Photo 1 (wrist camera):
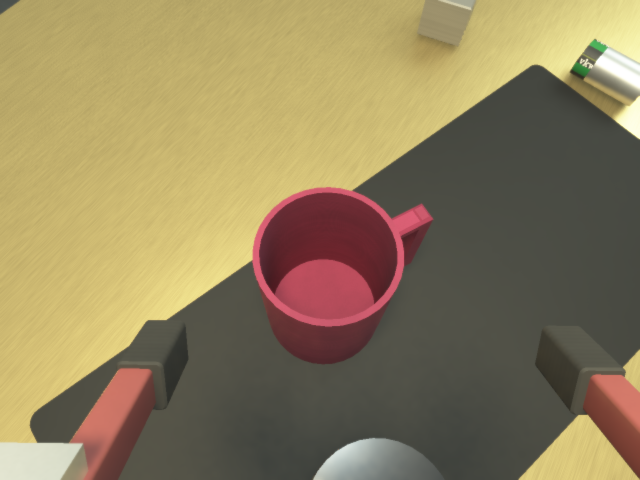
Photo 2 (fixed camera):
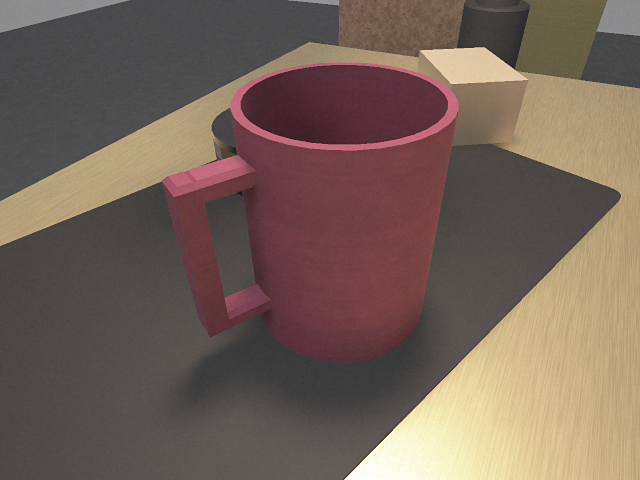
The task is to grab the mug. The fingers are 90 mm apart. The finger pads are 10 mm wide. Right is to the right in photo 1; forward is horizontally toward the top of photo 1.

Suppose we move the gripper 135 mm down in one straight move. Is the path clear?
Yes
